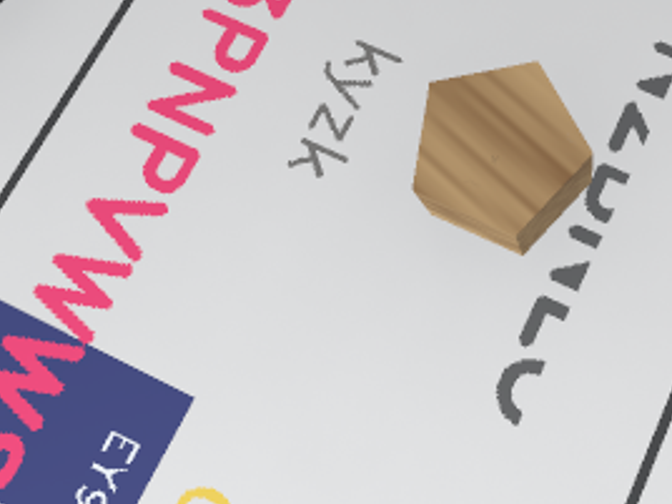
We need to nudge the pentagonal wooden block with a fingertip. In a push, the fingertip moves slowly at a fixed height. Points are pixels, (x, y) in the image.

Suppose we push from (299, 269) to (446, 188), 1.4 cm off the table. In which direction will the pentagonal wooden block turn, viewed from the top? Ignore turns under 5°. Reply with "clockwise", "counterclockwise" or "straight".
straight
